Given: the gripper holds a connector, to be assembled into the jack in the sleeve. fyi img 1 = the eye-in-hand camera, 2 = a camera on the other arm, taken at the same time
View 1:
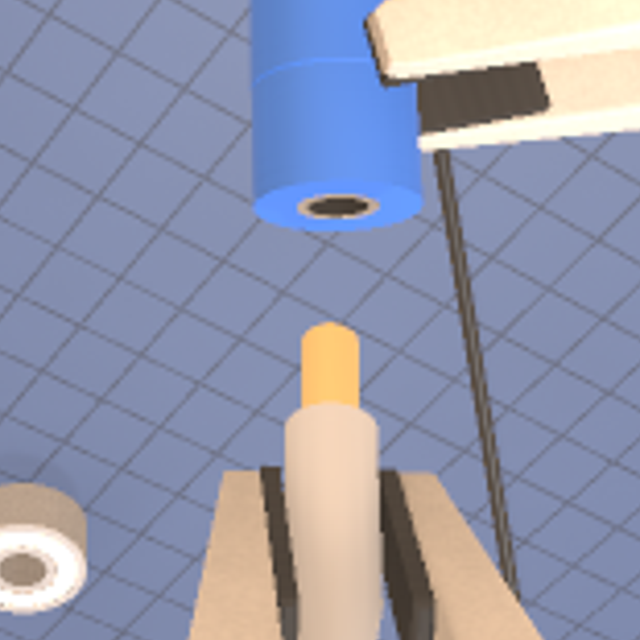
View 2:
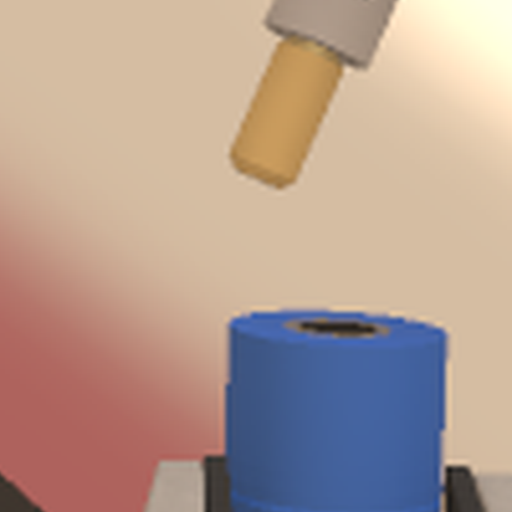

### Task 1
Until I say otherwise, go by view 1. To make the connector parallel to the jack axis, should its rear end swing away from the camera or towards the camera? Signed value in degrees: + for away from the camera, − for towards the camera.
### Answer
+23
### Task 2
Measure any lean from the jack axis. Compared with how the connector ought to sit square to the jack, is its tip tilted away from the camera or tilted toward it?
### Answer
Away from the camera
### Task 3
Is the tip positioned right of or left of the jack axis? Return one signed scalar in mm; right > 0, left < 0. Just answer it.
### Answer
-1
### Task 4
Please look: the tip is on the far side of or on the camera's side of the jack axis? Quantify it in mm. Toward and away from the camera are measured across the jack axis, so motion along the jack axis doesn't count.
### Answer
Far side, 6 mm
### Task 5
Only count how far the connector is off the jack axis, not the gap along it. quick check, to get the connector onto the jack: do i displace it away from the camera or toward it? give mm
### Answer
toward the camera, 6 mm
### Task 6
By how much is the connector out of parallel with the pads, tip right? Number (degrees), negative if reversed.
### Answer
+3
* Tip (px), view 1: (330, 334)
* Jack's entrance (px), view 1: (337, 206)
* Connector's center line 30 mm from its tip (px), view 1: (332, 616)
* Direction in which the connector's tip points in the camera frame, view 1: [0.08, -0.71, 0.70]
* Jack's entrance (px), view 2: (337, 328)
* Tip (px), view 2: (257, 178)
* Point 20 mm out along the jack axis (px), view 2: (347, 64)
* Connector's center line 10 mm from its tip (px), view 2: (310, 58)
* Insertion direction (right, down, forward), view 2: [-0.04, 1.00, 0.01]
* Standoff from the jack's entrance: 11 mm
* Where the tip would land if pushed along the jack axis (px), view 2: (251, 325)
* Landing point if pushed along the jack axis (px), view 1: (326, 226)
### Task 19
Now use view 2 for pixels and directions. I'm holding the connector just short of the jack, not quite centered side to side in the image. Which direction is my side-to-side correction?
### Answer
Rightward.
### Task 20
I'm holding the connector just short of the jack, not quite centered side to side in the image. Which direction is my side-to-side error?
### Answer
Leftward.
